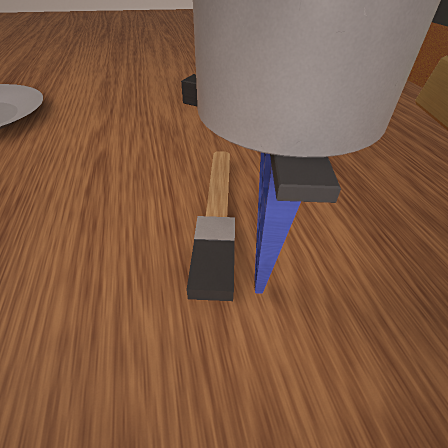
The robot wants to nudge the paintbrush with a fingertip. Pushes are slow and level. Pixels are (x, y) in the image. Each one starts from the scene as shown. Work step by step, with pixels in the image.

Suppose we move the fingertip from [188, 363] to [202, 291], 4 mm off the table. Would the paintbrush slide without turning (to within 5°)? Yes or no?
Center of mass: [216, 217]
The line of the push goes through the center of mass.
That leaves almost no lever to turn it.
Answer: Yes

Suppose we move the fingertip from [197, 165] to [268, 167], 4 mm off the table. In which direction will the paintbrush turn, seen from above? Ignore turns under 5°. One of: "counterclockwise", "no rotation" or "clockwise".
Center of mass: [216, 217]
Looking along the push, its line passes 83 mm left of the center of mass.
Pushing on the left turns it clockwise.
Answer: clockwise

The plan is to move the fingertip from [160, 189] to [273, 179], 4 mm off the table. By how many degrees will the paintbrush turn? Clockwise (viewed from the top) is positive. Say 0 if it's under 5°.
Center of mass: [216, 217]
Looking along the push, its line passes 49 mm left of the center of mass.
Pushing on the left turns it clockwise.
Answer: 35

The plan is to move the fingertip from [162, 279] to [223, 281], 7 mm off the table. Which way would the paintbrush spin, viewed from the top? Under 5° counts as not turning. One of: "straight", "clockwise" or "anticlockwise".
Center of mass: [216, 217]
Looking along the push, its line passes 67 mm right of the center of mass.
Pushing on the right turns it counterclockwise.
Answer: anticlockwise

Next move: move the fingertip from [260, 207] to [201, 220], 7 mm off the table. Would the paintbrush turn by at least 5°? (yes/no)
Center of mass: [216, 217]
Looking along the push, its line passes 1 mm left of the center of mass.
That leaves almost no lever to turn it.
Answer: no
